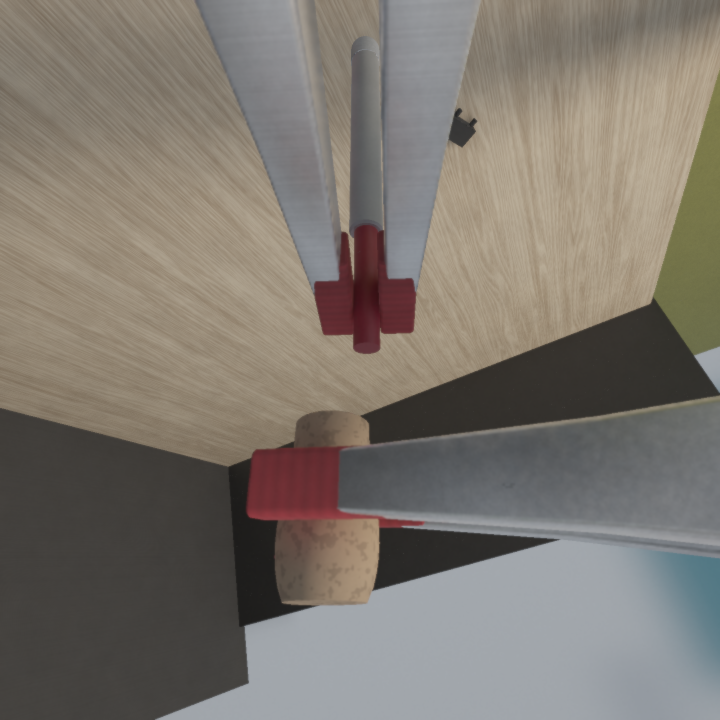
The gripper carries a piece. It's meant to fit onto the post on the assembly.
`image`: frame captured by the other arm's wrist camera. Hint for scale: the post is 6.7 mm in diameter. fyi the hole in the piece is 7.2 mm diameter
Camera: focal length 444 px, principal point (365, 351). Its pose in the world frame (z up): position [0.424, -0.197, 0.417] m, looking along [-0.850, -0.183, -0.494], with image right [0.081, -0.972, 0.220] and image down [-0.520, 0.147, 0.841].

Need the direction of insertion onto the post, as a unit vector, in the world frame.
[0.12, -0.21, -0.97]
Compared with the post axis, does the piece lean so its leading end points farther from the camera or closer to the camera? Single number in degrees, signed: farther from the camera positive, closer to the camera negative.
8
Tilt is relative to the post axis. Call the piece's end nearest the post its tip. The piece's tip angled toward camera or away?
away
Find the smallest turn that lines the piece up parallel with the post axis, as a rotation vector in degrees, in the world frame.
[1, -8, 2]
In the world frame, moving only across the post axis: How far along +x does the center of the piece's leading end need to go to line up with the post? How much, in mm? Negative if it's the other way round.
-4.1
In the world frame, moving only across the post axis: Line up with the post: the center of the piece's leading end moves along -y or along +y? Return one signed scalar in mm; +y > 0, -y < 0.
-7.7
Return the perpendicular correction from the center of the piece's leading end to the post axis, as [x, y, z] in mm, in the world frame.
[-4.1, -7.7, 1.1]
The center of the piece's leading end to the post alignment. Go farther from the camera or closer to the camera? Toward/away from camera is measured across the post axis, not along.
Farther
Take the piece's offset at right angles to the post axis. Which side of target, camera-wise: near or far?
Near.
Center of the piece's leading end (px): (332, 425)
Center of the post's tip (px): (366, 348)
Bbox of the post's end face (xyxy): [353, 342, 380, 354]
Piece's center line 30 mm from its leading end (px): (325, 580)
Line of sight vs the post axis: 65 degrees
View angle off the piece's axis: 67 degrees
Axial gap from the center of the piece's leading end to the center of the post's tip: 20.4 mm
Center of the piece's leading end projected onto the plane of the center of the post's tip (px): (335, 340)
